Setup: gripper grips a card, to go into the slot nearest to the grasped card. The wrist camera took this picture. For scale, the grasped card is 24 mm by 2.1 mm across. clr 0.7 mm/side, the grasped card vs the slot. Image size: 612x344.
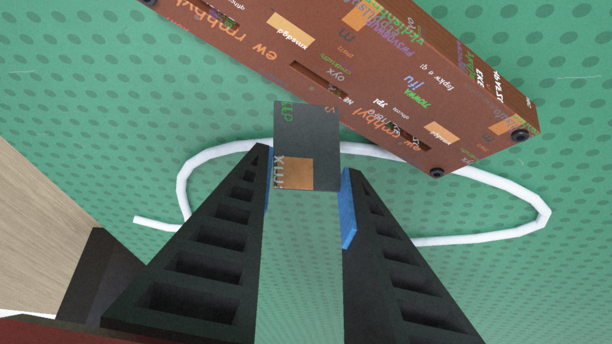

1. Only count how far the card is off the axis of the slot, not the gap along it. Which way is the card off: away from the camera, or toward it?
away
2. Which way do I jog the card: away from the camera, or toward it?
toward
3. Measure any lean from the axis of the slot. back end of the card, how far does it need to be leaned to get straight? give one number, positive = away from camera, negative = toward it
-15°
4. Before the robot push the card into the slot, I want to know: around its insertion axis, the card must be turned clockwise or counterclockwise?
Clockwise
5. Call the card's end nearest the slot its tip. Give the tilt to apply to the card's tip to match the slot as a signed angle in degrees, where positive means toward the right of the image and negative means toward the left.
+9°
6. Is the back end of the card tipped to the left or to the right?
right
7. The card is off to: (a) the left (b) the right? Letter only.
a
